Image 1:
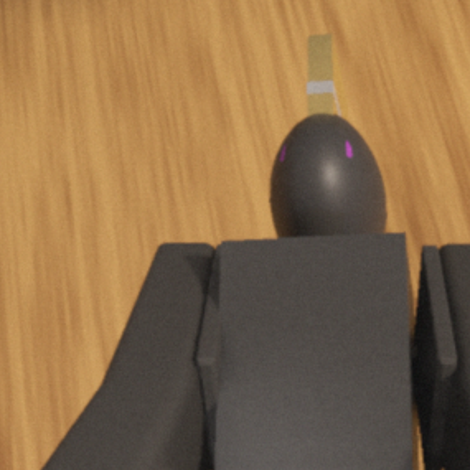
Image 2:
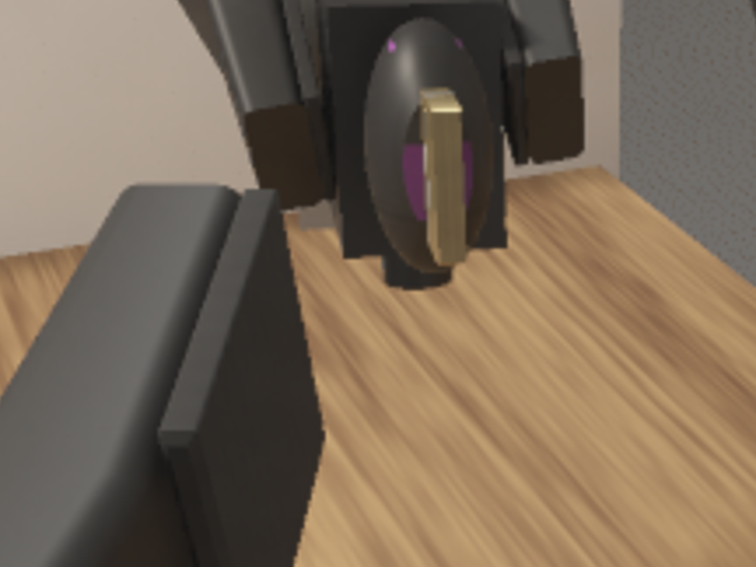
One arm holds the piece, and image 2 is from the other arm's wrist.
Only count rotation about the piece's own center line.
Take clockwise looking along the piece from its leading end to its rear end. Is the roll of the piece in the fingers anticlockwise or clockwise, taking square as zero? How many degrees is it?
clockwise, 8 degrees
